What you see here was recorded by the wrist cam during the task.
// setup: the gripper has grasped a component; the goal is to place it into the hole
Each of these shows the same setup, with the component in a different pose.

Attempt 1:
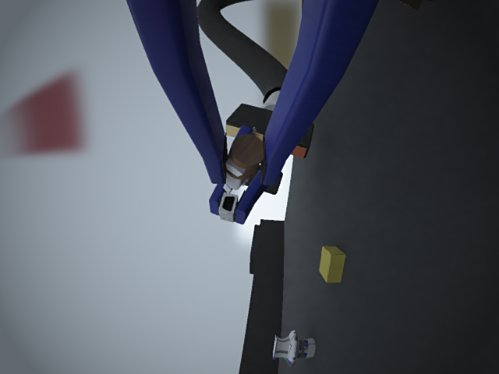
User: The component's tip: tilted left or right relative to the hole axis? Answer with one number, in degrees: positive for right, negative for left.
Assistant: -13.7
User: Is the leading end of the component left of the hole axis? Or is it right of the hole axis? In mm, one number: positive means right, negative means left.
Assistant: 2.6

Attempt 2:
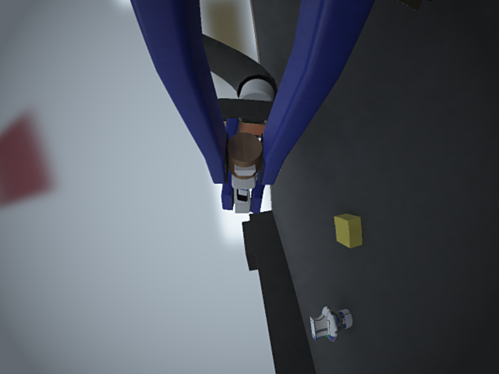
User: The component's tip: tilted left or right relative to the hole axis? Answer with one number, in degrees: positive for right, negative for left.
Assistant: 0.0
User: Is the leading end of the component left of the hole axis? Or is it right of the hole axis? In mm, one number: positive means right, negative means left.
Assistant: 0.3

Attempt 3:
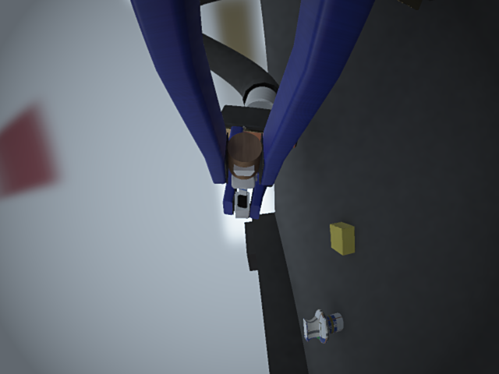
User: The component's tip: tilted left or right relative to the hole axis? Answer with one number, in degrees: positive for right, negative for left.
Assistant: 0.0
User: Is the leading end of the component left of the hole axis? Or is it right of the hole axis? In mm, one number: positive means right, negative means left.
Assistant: 0.0

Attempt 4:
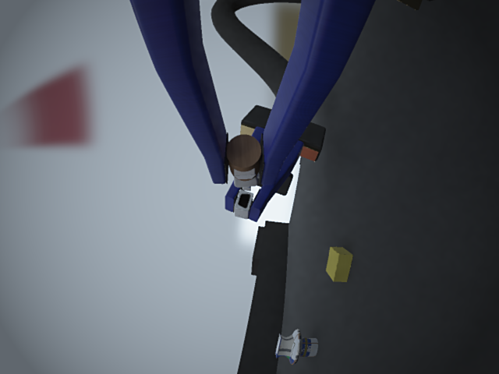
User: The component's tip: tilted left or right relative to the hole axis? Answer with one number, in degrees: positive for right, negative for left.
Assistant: 3.6
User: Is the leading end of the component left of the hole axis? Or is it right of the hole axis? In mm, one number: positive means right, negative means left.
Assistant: 1.2

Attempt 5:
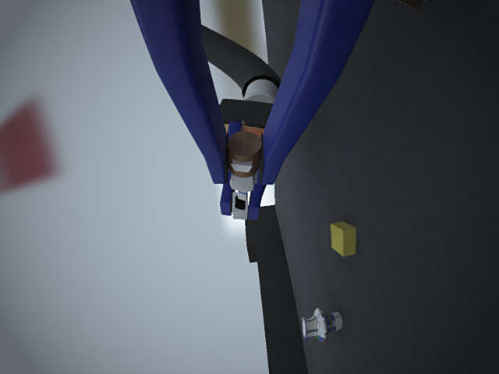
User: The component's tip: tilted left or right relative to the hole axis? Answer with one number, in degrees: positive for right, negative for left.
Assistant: 0.4
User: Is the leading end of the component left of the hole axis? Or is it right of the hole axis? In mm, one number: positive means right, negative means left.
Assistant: 2.2

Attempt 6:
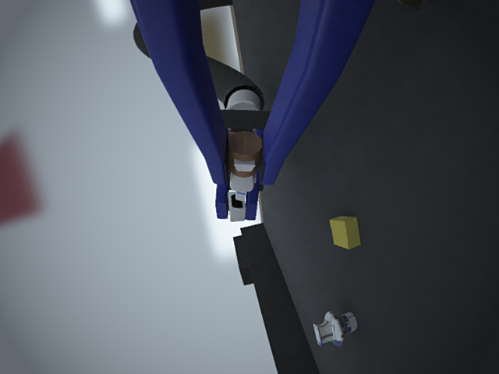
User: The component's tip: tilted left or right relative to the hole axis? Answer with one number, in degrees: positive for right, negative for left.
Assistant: -1.3
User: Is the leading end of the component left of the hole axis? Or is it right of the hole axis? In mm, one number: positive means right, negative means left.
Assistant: 2.6

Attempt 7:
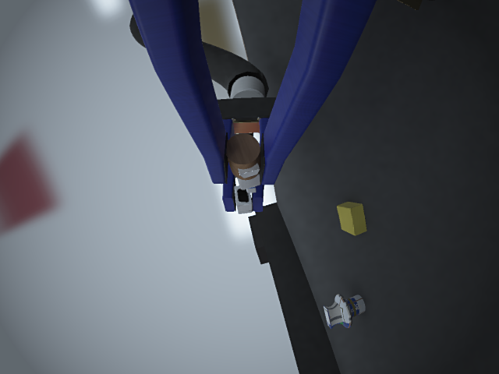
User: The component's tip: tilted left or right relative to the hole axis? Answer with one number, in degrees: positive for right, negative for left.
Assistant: 4.1
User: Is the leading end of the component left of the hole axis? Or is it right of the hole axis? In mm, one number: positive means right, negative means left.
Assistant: 6.6

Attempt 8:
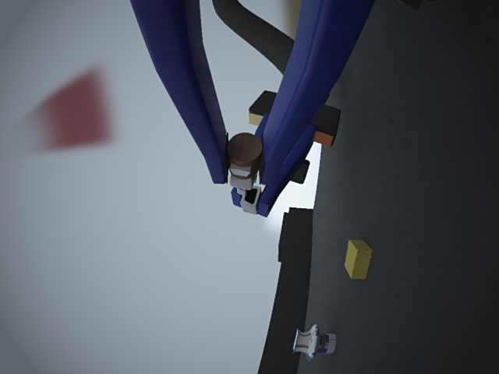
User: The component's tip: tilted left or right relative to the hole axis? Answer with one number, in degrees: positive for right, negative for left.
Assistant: -8.4
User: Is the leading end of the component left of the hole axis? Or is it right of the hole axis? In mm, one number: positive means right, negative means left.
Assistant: -5.2
